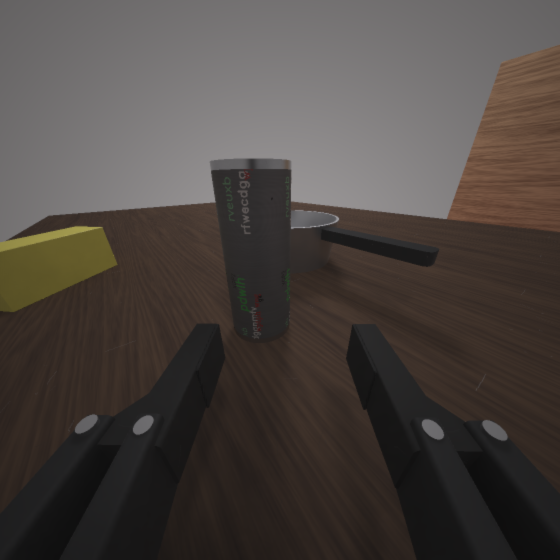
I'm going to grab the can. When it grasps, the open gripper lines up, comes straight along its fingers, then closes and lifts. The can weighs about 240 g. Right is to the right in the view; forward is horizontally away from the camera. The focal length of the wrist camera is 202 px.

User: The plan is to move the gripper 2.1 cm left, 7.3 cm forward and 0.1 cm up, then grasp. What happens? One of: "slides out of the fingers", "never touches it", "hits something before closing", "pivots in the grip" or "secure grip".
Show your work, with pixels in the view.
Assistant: Open fingertips: (219, 275) and (294, 275)
Their height above the table: 5.4 cm
Way in: clear.
The fingers overlap it by 1.9 cm from their tips.
Width at the pads: 4.9 cm
Once gripped, the pads press on it about 20° from head-on.
Weight: about 240 g
Center of mass: (257, 257)
The pads can hold that.
Answer: secure grip
